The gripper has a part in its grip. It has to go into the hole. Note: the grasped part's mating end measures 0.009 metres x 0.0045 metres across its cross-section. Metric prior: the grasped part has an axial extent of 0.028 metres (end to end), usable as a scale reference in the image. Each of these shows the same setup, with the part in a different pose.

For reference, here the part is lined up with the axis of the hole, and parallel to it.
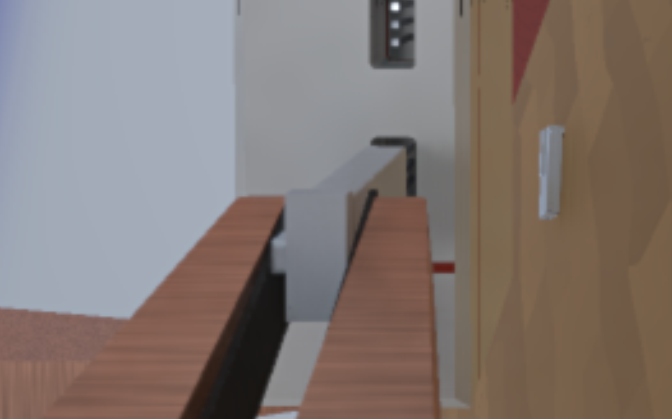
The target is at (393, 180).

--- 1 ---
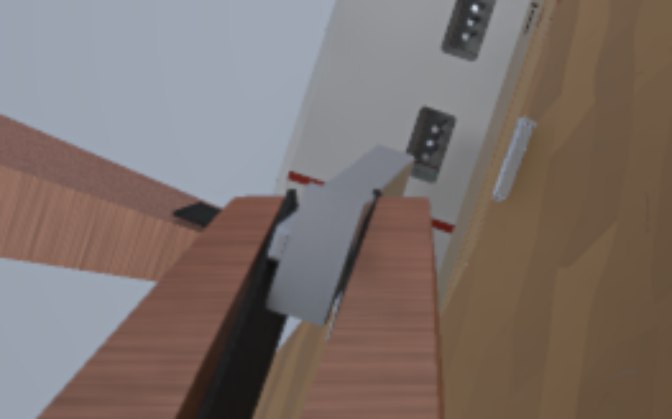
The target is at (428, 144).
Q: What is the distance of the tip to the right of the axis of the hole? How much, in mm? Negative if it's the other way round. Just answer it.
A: 0.0

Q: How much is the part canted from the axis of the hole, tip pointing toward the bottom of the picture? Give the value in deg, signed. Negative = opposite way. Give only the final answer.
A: 0.4

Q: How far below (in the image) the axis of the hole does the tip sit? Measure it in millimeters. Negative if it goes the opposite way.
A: 0.0

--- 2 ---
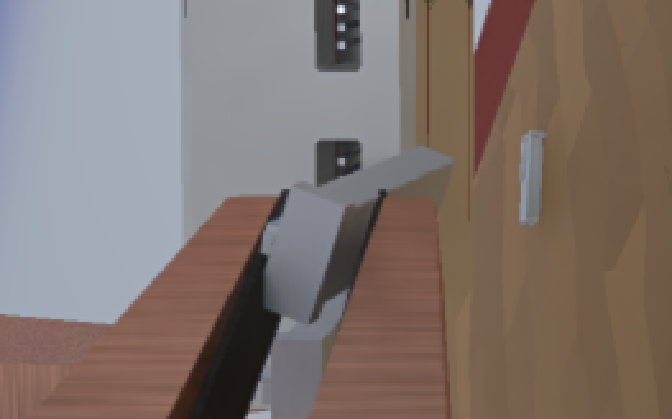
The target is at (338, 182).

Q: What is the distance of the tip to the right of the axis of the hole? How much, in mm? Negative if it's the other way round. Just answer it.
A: 10.4

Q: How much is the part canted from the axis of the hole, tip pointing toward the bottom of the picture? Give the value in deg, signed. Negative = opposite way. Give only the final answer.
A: 0.5

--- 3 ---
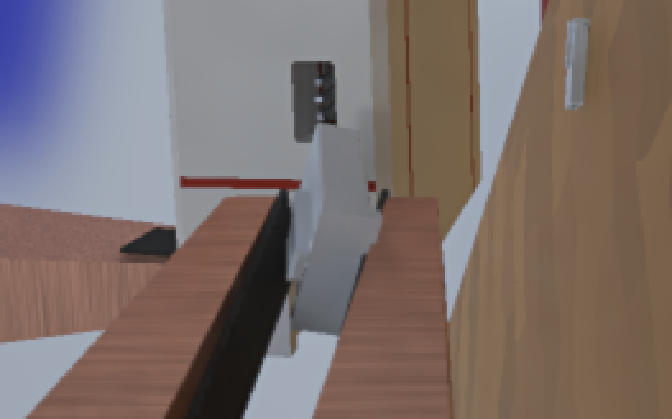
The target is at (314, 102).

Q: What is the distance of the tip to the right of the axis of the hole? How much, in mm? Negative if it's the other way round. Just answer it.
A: 4.4

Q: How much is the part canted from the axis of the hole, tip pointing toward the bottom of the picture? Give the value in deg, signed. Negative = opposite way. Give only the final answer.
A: -1.9

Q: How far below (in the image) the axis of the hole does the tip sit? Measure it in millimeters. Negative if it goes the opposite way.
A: 4.6

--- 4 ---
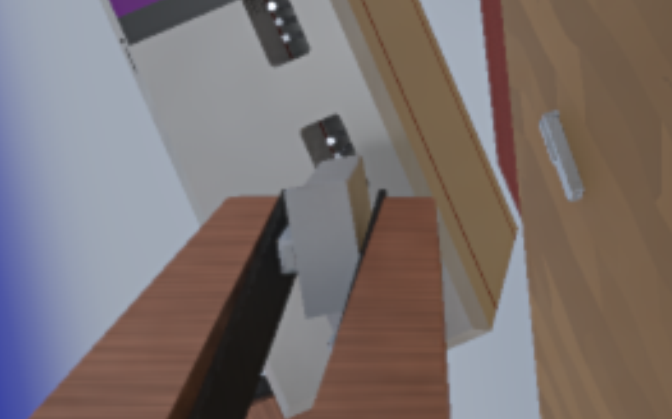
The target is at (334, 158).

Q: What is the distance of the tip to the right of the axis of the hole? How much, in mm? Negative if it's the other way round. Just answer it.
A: 3.6

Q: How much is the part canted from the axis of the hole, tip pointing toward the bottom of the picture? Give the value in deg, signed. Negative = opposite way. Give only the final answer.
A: 3.2

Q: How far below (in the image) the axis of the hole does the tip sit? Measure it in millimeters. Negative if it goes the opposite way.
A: 2.6

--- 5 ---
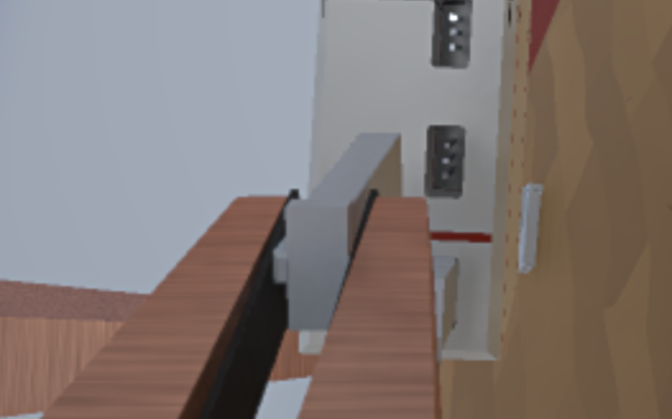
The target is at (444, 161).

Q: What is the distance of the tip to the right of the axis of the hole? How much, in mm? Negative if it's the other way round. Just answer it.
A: -3.6

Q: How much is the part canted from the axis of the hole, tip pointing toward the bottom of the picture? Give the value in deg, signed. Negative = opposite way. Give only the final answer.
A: -10.0

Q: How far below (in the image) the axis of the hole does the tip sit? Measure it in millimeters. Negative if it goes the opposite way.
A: -1.4

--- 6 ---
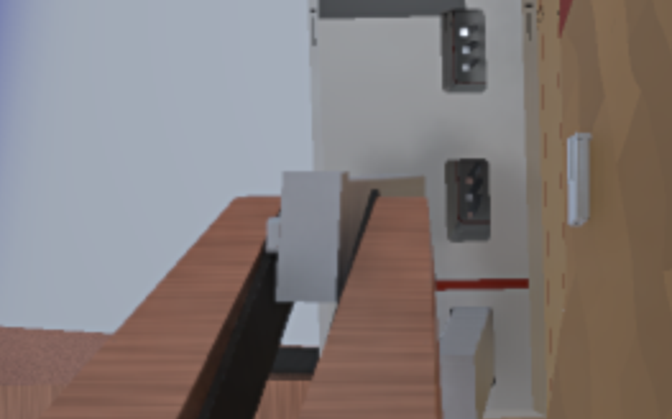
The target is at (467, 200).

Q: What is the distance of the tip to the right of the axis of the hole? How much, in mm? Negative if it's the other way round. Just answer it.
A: -5.6

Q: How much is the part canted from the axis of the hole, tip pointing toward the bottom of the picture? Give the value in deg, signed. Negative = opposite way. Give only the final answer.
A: 9.8

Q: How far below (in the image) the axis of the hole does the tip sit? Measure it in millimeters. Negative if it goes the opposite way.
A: -0.2
